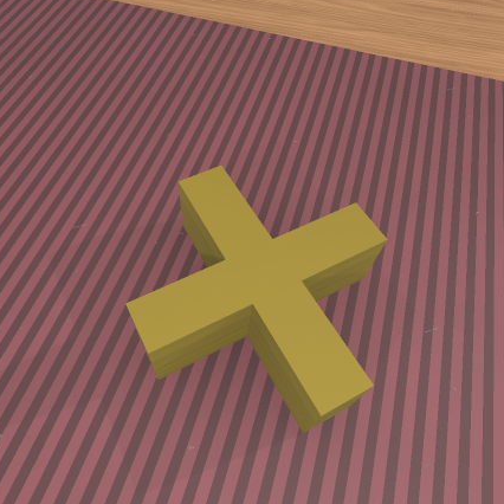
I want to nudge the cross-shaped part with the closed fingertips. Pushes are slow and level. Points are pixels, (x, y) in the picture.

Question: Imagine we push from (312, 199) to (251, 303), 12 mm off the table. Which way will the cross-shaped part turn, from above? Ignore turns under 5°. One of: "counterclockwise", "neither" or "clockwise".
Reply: neither
